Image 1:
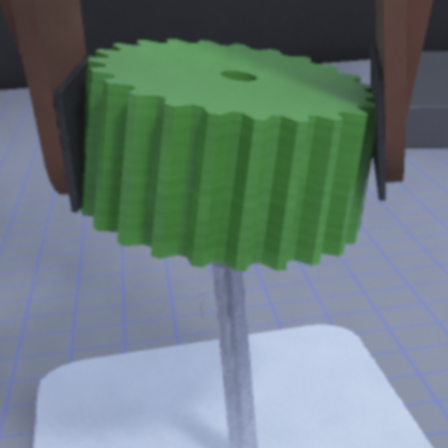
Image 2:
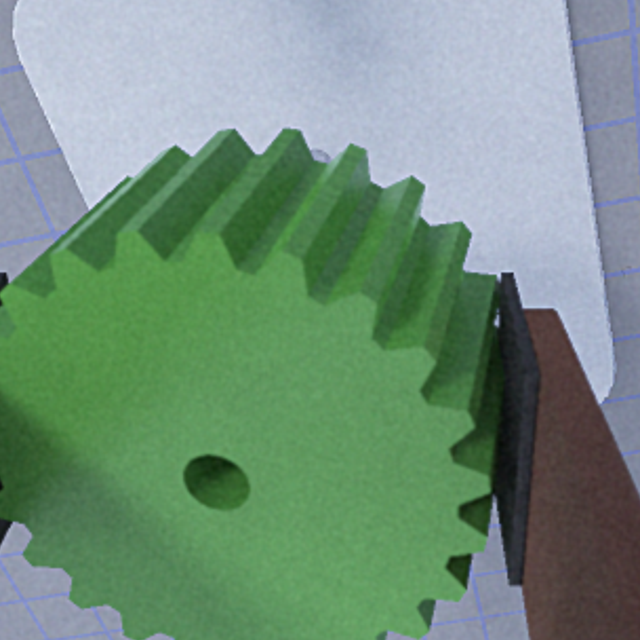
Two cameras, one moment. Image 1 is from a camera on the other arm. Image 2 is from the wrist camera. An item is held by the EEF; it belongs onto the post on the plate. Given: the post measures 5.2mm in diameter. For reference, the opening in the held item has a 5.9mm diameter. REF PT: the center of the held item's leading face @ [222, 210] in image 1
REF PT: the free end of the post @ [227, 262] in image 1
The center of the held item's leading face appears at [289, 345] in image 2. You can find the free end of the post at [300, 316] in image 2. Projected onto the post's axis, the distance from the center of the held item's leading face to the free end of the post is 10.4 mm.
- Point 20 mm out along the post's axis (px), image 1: [216, 149]
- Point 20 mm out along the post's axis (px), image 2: [290, 429]
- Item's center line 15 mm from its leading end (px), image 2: [245, 428]
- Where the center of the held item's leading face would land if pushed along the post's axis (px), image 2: [295, 291]
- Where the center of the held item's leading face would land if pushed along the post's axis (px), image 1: [227, 268]
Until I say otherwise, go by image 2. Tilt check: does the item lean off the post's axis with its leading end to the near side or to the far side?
Far side
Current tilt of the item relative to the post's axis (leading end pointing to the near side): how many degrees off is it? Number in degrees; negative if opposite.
-3
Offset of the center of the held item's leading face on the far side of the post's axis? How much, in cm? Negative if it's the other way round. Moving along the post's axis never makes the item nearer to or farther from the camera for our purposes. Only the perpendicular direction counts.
-0.32
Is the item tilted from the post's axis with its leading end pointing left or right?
Right
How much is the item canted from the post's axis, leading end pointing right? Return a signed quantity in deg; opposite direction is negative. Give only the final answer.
12
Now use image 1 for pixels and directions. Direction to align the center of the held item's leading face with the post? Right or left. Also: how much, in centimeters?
0.00 cm
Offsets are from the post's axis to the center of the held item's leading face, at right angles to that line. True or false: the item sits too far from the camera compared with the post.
False
